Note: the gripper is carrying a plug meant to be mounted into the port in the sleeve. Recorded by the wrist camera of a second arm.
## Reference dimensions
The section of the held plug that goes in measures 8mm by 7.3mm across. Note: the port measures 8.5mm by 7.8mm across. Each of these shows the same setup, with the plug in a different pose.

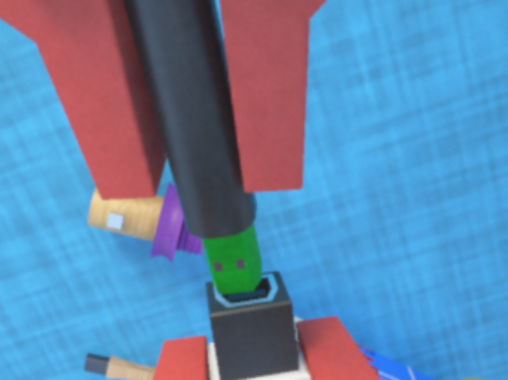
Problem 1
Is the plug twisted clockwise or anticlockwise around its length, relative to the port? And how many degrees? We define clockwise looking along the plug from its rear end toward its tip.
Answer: 12° clockwise
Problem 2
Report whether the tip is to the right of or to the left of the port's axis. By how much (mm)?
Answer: 1.1 mm left
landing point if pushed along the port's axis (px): (239, 294)
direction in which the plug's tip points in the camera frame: [0.18, 0.82, 0.54]
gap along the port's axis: 2.7 mm

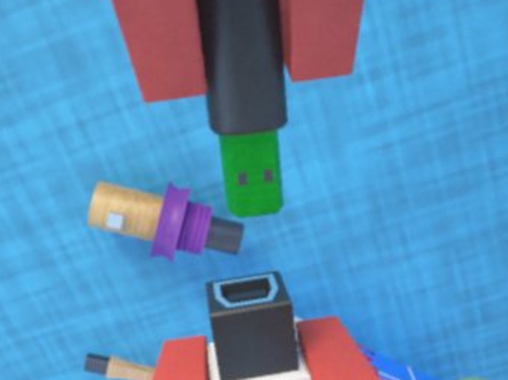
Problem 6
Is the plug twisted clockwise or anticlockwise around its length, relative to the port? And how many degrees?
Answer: 0°
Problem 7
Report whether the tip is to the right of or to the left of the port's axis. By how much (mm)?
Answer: 3.1 mm right
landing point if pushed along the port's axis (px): (268, 311)
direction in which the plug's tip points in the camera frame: [0.09, 0.93, 0.37]
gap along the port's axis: 17.0 mm

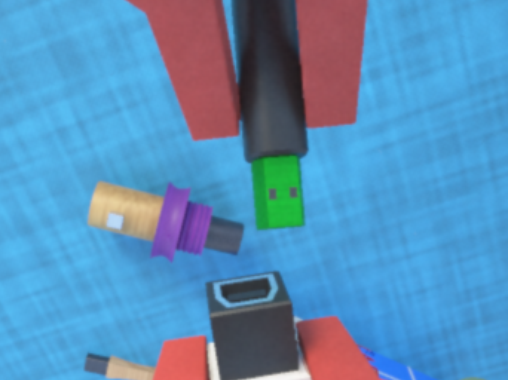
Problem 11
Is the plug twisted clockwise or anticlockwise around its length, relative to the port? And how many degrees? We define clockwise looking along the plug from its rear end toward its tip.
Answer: 2° anticlockwise
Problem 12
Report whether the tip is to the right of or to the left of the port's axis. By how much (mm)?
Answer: 7.3 mm right
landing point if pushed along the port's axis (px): (286, 269)
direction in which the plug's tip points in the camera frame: [0.08, 1.00, 0.00]
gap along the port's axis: 7.9 mm

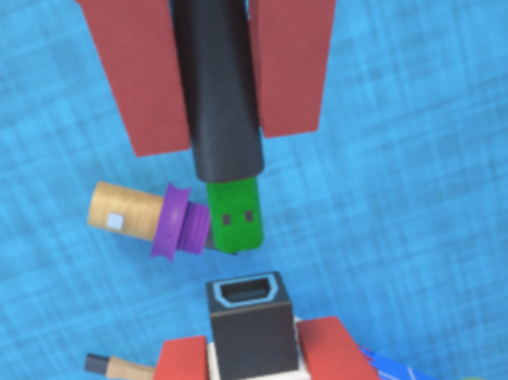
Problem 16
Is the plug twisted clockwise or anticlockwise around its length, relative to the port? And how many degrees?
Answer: 0°
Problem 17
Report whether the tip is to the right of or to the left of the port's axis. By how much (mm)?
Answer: 0.0 mm
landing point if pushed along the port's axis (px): (246, 290)
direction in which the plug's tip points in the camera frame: [0.12, 0.92, 0.37]
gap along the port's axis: 8.6 mm

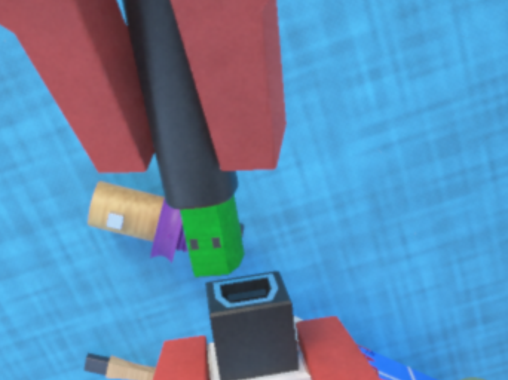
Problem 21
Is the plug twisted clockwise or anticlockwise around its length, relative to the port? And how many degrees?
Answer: 17° clockwise
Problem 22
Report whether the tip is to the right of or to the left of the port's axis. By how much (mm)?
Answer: 4.2 mm left
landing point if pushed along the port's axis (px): (221, 298)
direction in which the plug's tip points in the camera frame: [0.15, 0.91, 0.37]
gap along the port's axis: 5.8 mm

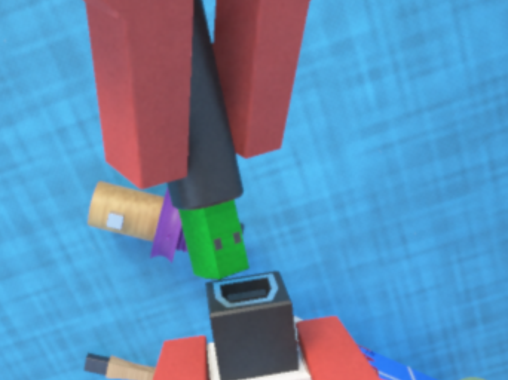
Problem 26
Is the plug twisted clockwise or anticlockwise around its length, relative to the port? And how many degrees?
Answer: 25° anticlockwise
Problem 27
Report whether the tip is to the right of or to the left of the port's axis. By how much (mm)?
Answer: 3.1 mm left
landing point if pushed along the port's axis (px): (227, 291)
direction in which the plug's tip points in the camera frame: [0.21, 0.95, 0.23]
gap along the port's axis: 3.8 mm

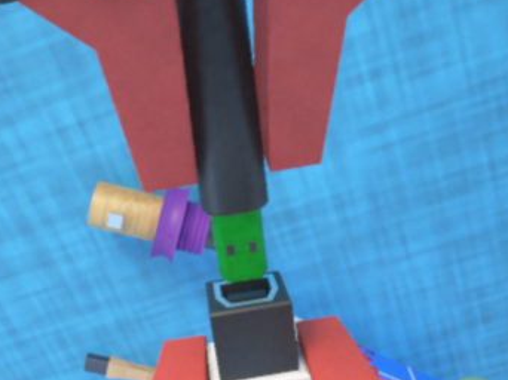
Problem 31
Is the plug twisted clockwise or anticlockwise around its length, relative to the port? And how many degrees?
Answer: 0°
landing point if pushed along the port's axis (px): (246, 290)
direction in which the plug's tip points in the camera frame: [0.12, 0.92, 0.37]
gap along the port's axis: 3.4 mm

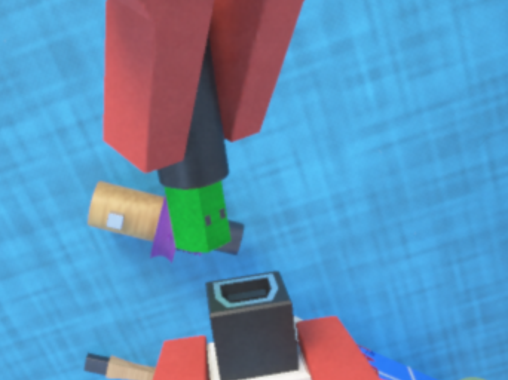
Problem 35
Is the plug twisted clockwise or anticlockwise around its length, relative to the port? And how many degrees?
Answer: 41° anticlockwise
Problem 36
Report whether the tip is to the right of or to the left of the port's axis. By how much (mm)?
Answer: 5.7 mm left
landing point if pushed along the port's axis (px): (210, 271)
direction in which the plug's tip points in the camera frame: [0.13, 0.92, 0.36]
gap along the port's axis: 5.3 mm
